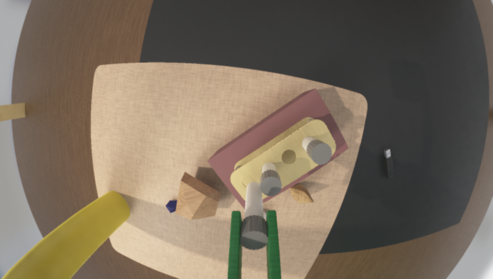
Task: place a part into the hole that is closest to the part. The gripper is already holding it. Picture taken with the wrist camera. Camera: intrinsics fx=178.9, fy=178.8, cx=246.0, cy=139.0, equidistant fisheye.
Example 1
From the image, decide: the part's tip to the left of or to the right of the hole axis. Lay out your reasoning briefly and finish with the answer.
Leading end at (254, 187), hole at (249, 181)
Gap along the axis ≈ 12.2 mm
Pushed straight in, it lands at (254, 181)
Its miss has a component of 5.2 px right
Scale that way ≈ 1.16 px/mm
Offset = 5.2 / 1.16 = 4.5 mm
So: right
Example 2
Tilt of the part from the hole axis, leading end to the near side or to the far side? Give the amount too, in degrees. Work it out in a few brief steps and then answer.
If it were straight, the part would be seen about 26° from end-on
It's seen about 29° from end-on
Its back end leans 29 - 26 = 3° to the far side, so its leading end points to the near side
So: 3° to the near side
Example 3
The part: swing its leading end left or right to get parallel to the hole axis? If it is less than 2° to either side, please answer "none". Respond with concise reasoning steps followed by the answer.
Leading end at (254, 187)
50 mm back along its center line: (254, 229)
If it were straight, that would be at (250, 226)
The difference has a component of 4.0 px right
At about 1.82 px/mm, that's 4.0 / 1.82 = 2.2 mm
Its back end leans asin(2.2 / 50) = 3° that way, so its leading end points left
So: right
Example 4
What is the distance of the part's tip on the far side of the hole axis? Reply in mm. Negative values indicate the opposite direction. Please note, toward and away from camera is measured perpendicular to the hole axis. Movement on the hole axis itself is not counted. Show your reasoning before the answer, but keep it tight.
Leading end at (254, 187), hole at (249, 181)
Gap along the axis ≈ 12.2 mm
Pushed straight in, it lands at (254, 181)
Its miss has a component of 0.6 px to the near side
Scale that way ≈ 1.05 px/mm
Offset = 0.6 / 1.05 = 0.6 mm
So: -0.6
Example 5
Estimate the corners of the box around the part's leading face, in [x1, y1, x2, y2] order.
[247, 181, 260, 193]
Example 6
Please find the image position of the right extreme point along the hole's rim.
(256, 182)
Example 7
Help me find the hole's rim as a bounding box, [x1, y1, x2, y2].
[242, 174, 256, 188]
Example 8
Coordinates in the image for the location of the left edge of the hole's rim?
(242, 180)
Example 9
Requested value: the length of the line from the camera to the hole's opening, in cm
15.5 cm
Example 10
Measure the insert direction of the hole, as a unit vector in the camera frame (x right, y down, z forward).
[0.08, -0.18, 0.98]
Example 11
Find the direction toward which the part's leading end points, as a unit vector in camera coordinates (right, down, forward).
[0.04, -0.23, 0.97]
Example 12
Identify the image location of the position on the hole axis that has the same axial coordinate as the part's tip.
(248, 187)
